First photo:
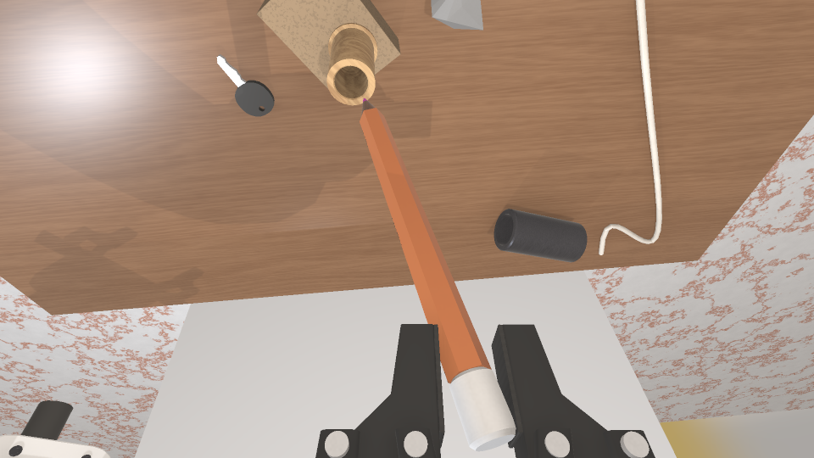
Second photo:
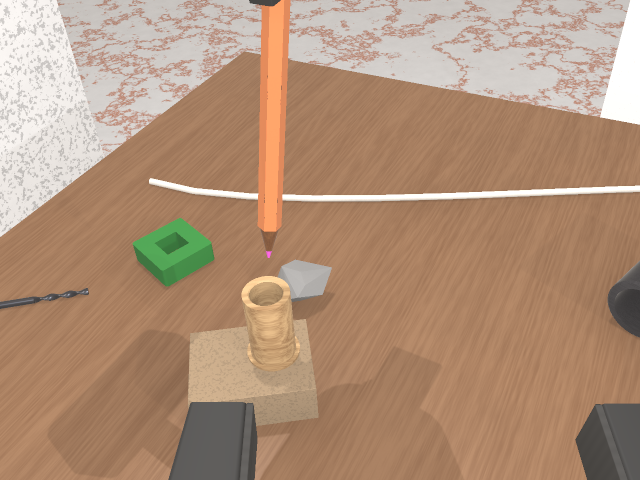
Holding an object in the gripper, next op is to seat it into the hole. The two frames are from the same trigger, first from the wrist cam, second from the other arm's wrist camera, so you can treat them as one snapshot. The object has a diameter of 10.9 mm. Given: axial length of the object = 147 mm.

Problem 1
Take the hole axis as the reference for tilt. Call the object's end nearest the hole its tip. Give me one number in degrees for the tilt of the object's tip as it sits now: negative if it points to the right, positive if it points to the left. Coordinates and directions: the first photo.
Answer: +11°
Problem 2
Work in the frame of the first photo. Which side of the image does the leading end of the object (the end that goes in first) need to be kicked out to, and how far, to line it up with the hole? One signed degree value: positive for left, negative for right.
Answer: -11°
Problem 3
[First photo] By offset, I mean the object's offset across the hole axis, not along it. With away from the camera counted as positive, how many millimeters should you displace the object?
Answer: 1.2 mm
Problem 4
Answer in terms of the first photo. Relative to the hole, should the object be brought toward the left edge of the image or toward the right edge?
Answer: It should be brought toward the left edge.
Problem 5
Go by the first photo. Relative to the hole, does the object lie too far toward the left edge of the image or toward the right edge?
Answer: It lies too far toward the right edge.
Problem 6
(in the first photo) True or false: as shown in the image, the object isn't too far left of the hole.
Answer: True
